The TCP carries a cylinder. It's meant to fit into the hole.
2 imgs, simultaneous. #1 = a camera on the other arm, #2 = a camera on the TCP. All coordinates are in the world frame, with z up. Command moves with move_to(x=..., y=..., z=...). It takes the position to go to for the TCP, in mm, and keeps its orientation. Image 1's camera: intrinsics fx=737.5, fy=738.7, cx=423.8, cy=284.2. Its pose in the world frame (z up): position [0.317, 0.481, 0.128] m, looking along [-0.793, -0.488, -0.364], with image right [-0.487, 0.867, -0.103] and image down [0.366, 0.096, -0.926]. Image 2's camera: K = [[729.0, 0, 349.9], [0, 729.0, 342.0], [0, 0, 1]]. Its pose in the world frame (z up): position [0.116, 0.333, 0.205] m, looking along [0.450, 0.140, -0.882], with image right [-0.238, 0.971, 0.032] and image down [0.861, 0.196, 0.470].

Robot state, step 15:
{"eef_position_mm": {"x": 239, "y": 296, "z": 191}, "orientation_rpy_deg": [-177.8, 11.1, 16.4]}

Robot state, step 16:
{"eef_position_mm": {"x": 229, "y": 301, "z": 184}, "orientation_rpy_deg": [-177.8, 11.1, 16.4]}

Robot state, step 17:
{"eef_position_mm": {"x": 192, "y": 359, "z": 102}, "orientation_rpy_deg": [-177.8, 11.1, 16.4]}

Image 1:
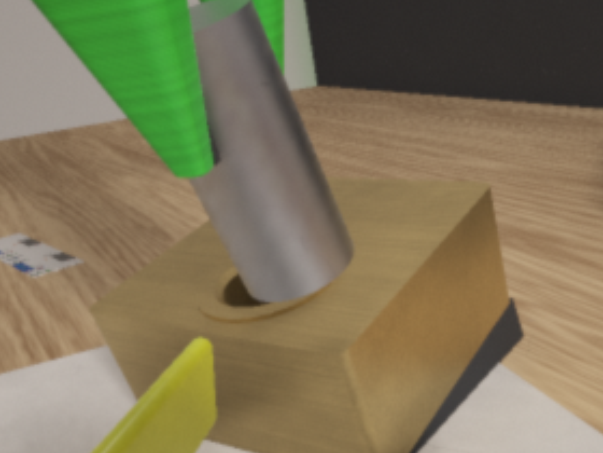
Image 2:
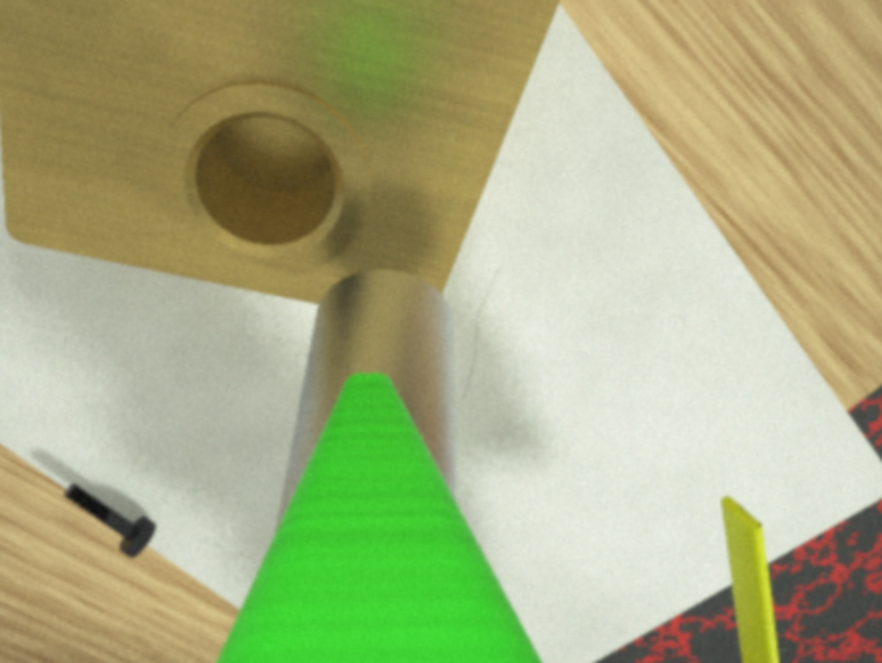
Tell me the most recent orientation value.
[-177.8, 11.1, 16.4]
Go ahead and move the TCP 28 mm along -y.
move_to(x=192, y=331, z=102)
